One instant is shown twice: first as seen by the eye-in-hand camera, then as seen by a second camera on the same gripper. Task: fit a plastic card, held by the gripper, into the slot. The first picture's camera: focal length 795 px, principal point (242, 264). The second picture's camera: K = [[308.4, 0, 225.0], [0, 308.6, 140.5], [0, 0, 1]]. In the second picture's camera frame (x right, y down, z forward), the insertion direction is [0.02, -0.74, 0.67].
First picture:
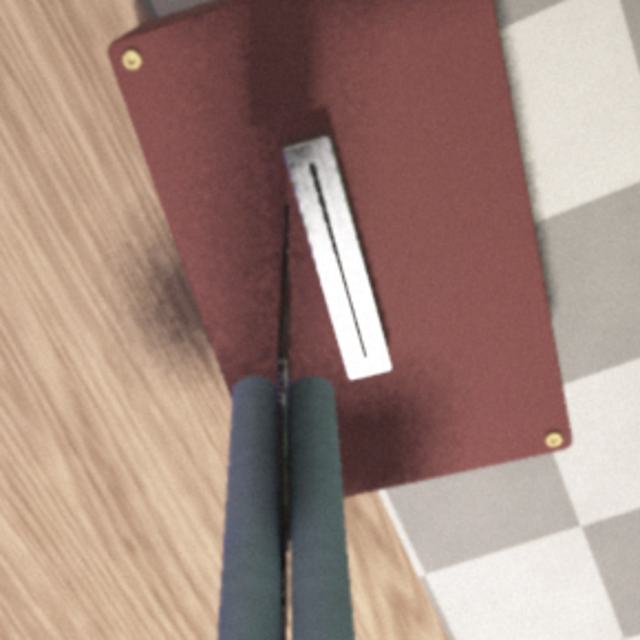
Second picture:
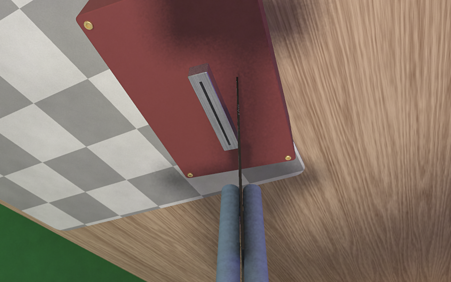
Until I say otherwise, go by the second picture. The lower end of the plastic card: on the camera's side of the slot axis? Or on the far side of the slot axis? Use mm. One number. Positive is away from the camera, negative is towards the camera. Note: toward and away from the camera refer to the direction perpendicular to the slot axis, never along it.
-9.9
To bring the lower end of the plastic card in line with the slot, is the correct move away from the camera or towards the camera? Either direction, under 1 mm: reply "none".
away
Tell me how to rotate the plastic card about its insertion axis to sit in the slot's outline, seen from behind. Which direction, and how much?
Counterclockwise, 15.4 degrees
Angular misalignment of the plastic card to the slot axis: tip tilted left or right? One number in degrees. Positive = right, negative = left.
-1.5
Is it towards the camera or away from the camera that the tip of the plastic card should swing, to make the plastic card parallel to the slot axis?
away
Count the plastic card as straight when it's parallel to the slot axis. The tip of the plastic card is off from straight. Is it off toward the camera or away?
toward
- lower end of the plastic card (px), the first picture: (288, 311)
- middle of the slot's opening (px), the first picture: (340, 265)
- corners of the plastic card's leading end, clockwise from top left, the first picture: (285, 209), (289, 209), (290, 405), (287, 405)
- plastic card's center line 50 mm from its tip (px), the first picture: (285, 407)
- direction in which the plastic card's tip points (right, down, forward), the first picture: [0.06, -0.30, 0.95]
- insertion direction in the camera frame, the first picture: [0.04, -0.38, 0.93]
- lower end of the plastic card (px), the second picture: (237, 113)
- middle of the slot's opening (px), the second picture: (216, 116)
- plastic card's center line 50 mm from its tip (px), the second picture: (240, 191)
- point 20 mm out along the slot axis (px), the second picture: (215, 140)
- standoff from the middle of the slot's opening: 7.0 mm
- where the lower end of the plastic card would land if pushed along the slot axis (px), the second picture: (237, 105)
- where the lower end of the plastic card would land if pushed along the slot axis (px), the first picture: (287, 299)
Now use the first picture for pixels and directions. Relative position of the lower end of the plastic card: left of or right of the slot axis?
left
